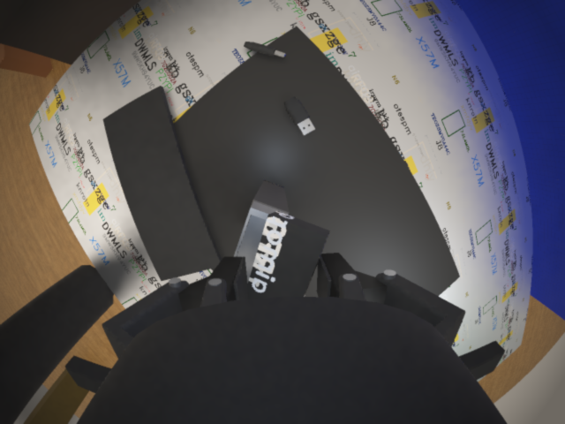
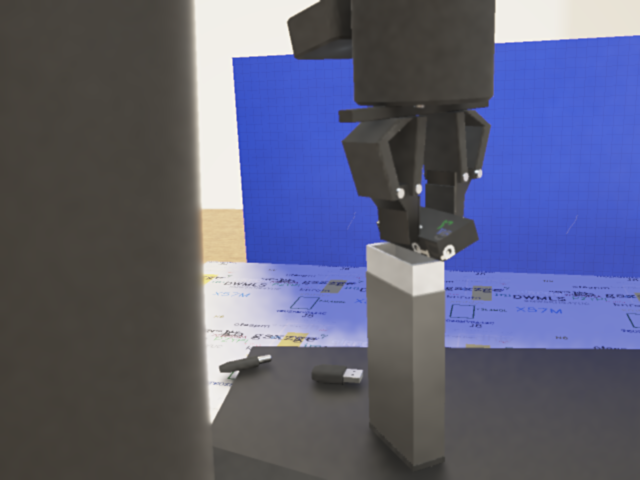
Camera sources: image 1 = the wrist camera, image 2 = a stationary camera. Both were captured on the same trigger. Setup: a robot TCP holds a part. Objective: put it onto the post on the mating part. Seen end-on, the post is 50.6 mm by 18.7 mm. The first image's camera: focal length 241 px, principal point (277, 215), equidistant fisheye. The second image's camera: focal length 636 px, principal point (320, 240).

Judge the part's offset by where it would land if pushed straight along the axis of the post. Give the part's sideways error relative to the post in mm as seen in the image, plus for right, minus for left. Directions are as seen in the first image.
+15.9 mm
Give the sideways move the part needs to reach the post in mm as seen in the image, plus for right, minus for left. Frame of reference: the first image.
-15.9 mm
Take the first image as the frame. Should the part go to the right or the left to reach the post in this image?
The left
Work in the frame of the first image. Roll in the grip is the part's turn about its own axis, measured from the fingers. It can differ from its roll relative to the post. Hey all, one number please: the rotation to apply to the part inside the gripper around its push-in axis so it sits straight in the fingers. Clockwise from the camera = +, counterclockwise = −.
-20°
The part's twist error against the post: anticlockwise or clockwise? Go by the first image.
The twist error is anticlockwise.
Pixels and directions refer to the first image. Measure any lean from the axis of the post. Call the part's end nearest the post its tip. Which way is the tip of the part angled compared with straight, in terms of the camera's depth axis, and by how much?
Away from the camera, 4°
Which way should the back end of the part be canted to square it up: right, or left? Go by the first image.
It should be canted right.
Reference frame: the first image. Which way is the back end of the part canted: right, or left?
It's canted left.
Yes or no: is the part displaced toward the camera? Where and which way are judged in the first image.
No
